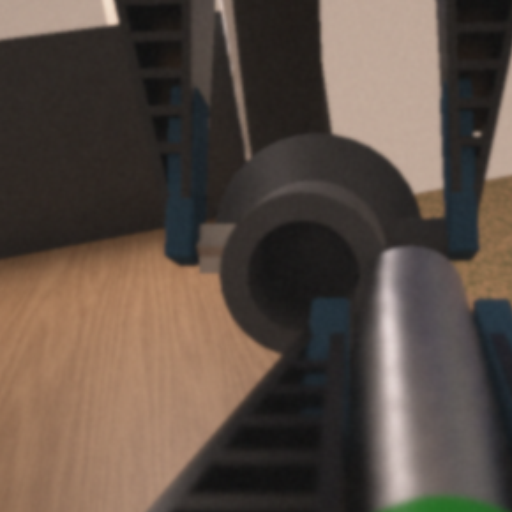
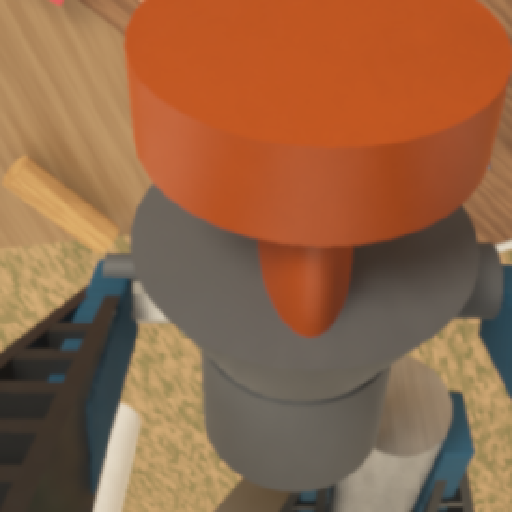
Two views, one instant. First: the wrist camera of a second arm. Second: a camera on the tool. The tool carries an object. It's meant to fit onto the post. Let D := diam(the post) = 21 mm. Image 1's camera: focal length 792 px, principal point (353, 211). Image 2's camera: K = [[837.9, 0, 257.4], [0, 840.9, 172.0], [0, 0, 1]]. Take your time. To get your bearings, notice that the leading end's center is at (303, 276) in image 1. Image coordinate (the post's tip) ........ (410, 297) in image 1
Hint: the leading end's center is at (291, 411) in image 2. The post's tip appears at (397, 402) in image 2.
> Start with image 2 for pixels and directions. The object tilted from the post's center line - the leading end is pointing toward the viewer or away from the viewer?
toward

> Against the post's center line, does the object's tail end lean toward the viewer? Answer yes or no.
no
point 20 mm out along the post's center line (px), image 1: (406, 258)

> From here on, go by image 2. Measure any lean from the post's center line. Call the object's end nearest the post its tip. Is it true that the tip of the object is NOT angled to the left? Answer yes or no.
yes
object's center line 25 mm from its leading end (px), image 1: (312, 253)

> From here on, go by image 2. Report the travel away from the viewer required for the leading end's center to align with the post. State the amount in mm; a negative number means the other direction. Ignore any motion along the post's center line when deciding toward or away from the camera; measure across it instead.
+8.8

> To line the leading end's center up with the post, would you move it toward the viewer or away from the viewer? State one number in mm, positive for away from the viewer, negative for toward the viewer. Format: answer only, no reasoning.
+8.8
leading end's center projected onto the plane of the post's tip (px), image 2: (290, 418)

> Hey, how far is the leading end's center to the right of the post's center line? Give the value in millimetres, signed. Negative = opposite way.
-18.9

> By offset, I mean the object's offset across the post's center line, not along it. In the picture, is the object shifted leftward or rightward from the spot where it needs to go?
It's shifted leftward.
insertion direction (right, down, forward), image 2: [-0.02, 0.65, 0.76]
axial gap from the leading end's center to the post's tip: 3.2 mm
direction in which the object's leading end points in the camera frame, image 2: [-0.02, 0.78, 0.62]
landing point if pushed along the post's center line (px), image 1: (301, 283)
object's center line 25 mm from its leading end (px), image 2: (297, 321)
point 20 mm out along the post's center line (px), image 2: (414, 352)

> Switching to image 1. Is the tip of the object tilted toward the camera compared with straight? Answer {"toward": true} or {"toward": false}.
{"toward": true}
